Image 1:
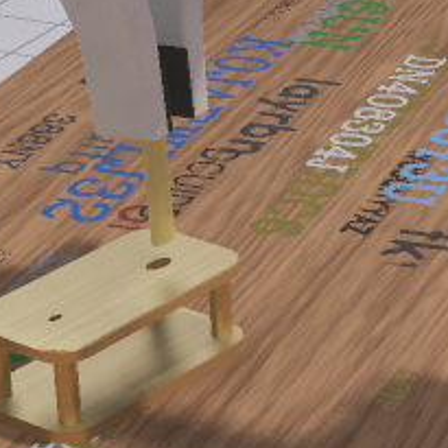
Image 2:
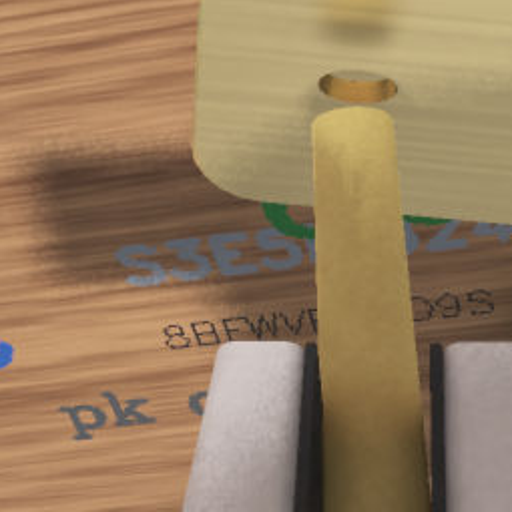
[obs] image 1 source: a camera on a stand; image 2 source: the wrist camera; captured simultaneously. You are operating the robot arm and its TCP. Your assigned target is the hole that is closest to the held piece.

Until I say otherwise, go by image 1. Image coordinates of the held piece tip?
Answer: (163, 239)

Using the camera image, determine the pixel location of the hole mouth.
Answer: (158, 263)

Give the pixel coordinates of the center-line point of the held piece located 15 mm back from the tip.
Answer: (157, 178)

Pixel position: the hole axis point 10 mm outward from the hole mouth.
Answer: (156, 222)

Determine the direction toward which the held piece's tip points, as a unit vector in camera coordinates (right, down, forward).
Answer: [0.03, 0.85, 0.53]

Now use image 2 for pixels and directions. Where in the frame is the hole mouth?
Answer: (357, 86)

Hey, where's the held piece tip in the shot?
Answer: (352, 123)

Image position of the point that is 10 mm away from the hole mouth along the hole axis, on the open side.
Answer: (354, 166)

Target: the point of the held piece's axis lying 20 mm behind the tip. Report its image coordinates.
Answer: (364, 306)

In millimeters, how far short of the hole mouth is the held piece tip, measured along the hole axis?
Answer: 6 mm

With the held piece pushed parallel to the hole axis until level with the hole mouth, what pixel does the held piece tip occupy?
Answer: (354, 75)

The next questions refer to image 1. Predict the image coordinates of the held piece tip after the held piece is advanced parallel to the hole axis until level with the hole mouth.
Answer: (164, 264)

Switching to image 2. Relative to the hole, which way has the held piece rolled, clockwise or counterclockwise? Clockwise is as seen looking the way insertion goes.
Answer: counterclockwise

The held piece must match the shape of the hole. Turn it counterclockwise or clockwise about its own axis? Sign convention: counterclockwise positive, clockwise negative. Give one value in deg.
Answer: -8.0

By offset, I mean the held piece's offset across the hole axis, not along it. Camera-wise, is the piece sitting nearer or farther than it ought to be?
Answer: nearer

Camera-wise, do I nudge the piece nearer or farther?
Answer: farther

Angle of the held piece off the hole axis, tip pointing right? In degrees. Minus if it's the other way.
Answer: -4.3

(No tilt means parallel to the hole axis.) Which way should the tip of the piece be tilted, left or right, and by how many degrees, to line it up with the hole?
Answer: Right, 4.3 degrees

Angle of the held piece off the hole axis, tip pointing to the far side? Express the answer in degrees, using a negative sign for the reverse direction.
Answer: 1.0

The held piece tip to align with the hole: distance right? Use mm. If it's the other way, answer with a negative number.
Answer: 0
